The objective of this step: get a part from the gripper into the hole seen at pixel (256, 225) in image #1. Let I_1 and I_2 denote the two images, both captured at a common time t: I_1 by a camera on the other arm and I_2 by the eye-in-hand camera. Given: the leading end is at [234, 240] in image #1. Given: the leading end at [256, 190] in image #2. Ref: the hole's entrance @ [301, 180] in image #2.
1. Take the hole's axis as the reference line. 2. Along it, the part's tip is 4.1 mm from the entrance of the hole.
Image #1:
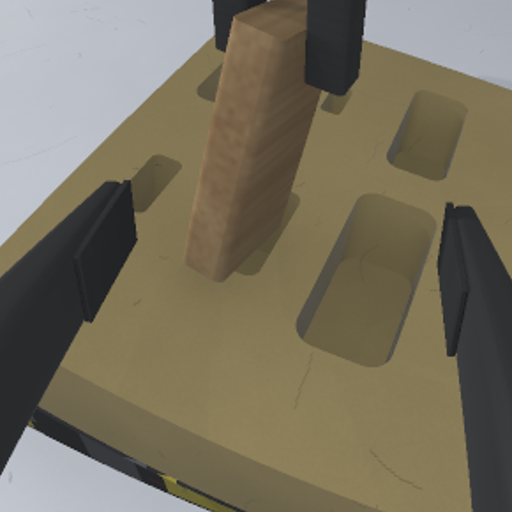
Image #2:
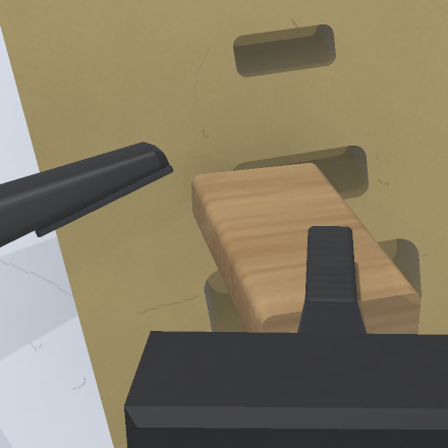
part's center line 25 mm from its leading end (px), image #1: [259, 142]
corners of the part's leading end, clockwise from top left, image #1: [178, 260], [246, 201], [283, 222], [220, 285]
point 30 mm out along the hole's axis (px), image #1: [270, 119]
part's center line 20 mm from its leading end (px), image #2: [284, 235]
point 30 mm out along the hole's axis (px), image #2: [324, 244]
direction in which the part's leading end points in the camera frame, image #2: [-0.35, -0.45, 0.82]
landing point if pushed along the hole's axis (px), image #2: [254, 182]
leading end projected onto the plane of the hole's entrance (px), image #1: [232, 253]

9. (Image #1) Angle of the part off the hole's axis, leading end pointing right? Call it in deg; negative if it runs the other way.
-6

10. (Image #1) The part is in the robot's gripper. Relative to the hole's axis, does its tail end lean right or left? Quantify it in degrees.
6° right

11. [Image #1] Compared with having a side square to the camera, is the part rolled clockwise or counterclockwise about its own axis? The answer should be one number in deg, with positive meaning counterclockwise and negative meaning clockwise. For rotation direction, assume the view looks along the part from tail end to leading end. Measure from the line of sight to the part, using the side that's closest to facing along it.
-23

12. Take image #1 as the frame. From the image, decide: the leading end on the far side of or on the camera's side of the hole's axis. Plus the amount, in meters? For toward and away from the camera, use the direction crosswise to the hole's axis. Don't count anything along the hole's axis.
0.0088 m to the camera's side

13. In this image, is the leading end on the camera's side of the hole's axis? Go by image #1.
yes

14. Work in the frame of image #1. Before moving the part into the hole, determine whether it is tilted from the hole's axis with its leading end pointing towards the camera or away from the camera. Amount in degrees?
7° towards

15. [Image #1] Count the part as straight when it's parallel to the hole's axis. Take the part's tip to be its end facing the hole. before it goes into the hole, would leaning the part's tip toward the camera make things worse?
yes

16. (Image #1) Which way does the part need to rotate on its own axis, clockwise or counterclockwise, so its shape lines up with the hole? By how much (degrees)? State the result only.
7° counterclockwise

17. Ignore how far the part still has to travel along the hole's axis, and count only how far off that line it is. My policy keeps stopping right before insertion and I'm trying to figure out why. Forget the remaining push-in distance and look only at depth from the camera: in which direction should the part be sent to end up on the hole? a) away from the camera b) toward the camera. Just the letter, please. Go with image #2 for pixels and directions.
a

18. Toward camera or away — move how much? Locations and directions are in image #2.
2.4 mm away from the camera.

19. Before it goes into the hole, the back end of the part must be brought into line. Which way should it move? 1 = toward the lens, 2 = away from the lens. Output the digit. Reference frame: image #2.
1

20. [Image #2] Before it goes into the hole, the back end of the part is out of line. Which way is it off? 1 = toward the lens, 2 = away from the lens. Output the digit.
2
